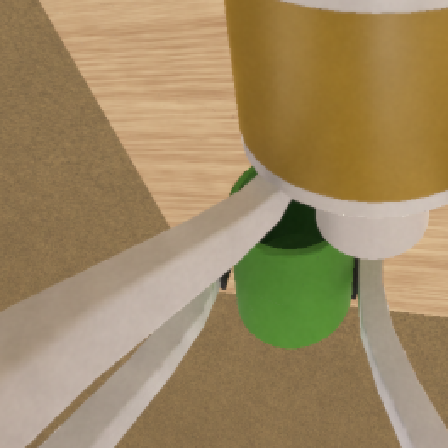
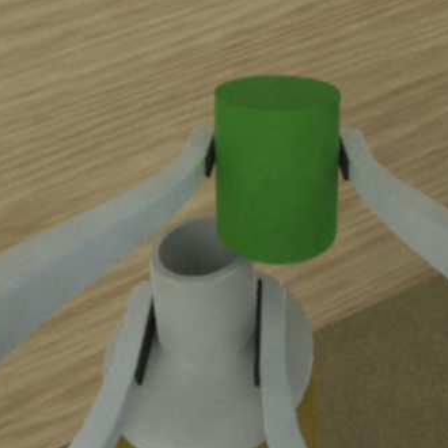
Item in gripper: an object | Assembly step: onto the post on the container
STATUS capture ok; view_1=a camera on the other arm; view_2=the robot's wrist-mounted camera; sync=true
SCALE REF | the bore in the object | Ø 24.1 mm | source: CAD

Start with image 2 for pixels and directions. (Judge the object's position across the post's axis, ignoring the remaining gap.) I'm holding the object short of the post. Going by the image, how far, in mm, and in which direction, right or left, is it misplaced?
17.1 mm, right
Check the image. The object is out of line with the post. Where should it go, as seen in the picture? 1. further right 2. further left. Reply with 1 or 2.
2
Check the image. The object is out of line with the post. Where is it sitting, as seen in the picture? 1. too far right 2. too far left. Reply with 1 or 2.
1
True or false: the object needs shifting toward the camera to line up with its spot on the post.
True
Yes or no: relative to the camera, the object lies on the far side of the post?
Yes
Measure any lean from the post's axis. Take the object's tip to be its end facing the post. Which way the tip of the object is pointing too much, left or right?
It points too much to the left.
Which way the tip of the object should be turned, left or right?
It should be turned to the right.
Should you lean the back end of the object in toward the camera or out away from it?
toward
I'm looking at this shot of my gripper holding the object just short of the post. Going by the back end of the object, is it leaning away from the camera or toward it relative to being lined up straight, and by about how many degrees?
Away from the camera, 3°
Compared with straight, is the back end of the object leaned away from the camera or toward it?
Away from the camera
